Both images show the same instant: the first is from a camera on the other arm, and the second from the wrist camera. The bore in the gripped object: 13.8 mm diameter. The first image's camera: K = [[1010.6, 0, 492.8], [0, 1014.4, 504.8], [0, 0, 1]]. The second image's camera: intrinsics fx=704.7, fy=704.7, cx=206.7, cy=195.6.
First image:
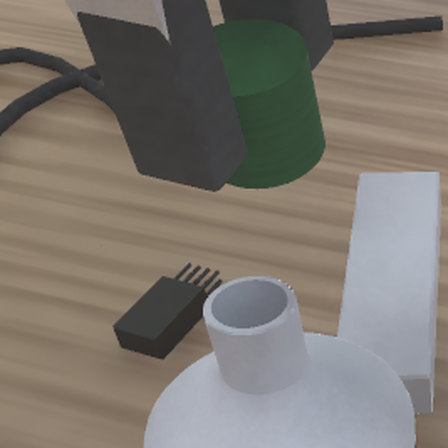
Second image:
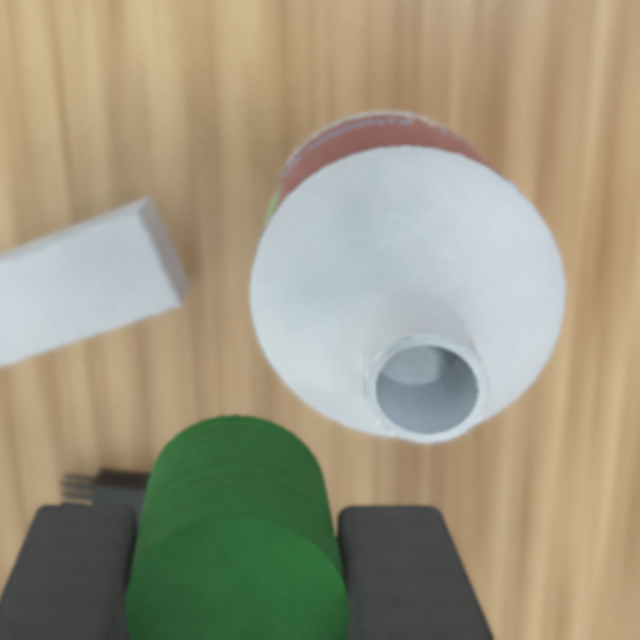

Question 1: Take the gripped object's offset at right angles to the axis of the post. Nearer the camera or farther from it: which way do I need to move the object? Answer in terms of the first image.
Nearer the camera.
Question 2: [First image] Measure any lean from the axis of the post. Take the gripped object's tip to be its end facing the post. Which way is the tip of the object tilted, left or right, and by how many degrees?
Right, 3 degrees
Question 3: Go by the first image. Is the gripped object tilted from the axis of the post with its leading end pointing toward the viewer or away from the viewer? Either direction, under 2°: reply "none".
Away
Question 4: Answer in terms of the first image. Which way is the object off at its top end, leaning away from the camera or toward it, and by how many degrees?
Toward the camera, 6°
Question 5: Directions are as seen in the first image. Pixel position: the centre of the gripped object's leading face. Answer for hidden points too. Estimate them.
[265, 150]
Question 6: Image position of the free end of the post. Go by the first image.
[249, 303]
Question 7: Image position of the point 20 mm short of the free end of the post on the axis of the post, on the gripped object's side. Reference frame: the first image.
[216, 171]
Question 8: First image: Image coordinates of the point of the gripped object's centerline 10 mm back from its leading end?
[249, 86]
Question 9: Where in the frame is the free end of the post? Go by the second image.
[426, 390]
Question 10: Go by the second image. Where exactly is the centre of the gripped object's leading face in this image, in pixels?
[236, 493]
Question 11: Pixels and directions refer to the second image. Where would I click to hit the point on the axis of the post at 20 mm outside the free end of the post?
[462, 525]
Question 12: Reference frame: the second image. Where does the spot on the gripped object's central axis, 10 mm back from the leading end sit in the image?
[236, 572]
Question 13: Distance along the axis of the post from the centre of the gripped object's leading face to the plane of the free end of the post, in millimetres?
11 mm
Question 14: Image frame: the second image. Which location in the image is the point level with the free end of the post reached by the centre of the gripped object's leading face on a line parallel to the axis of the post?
[248, 425]
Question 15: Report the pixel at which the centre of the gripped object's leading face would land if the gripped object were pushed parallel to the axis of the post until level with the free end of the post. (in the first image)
[280, 220]
